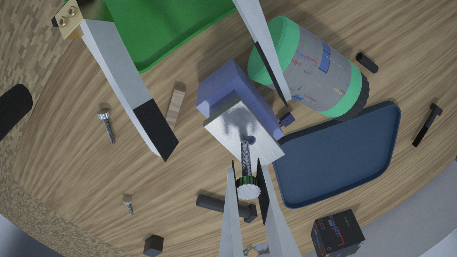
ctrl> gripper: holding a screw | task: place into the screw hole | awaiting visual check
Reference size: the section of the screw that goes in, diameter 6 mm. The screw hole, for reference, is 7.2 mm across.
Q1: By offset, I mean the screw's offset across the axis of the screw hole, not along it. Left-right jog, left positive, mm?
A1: -3.8 mm

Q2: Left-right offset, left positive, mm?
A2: 3.8 mm

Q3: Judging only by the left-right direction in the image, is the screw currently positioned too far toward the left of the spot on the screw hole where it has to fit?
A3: Yes

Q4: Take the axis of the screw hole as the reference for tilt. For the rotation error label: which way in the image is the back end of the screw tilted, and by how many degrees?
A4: Left, 5°

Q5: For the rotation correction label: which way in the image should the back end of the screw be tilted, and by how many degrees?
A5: Right, 5°
